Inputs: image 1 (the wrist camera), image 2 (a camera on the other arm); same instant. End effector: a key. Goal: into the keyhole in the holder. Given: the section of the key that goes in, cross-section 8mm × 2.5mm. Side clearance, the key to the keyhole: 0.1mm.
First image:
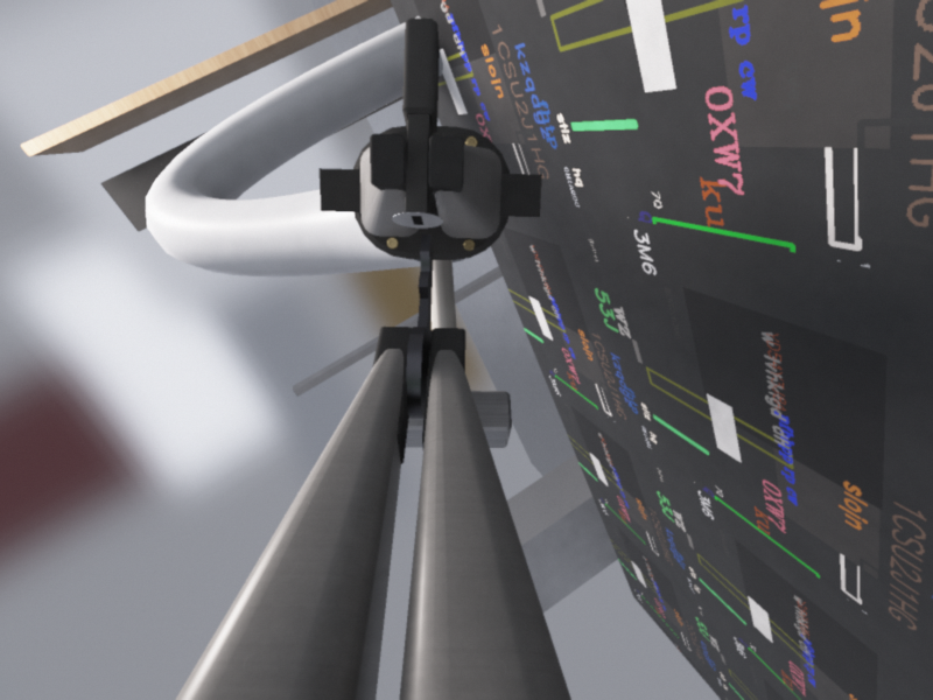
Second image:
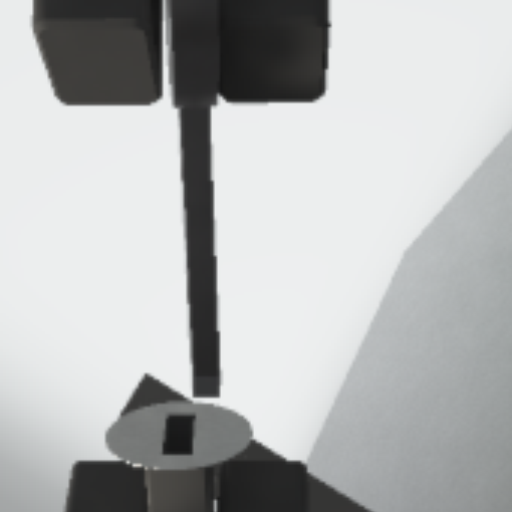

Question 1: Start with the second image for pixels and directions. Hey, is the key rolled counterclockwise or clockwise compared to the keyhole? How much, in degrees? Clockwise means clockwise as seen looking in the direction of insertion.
counterclockwise, 5 degrees
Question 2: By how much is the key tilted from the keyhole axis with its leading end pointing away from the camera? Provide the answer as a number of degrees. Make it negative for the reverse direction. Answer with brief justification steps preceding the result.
If it were straight, the key would be seen about 65° from end-on
It's seen about 70° from end-on
Its rear end leans 70 - 65 = 5° away from the camera, so its leading end points toward the camera
=> -5
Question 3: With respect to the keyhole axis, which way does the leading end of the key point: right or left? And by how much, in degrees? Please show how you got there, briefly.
Leading end at (206, 393)
30 mm back along its center line: (190, 49)
If it were straight, that would be at (188, 55)
The difference has a component of 2.3 px right
At about 12.28 px/mm, that's 2.3 / 12.28 = 0.2 mm
Its rear end leans asin(0.2 / 30) = 0° that way
=> 0 degrees
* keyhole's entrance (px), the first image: (417, 220)
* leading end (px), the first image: (427, 236)
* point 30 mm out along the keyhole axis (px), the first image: (414, 329)
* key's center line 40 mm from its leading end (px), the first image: (421, 382)
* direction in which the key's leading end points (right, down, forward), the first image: [0.02, -0.99, 0.15]
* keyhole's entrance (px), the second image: (179, 434)
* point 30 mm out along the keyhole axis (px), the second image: (158, 110)
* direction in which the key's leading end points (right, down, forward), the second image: [0.01, 0.90, 0.44]
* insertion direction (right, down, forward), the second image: [0.01, 0.85, 0.53]
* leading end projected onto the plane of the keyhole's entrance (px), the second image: (208, 434)
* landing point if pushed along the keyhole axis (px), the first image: (427, 220)
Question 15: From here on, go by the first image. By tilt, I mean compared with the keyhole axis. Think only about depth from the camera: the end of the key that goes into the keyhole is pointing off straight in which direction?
Away from the camera
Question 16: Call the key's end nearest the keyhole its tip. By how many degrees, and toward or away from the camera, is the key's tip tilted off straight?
6 degrees, away from the camera.
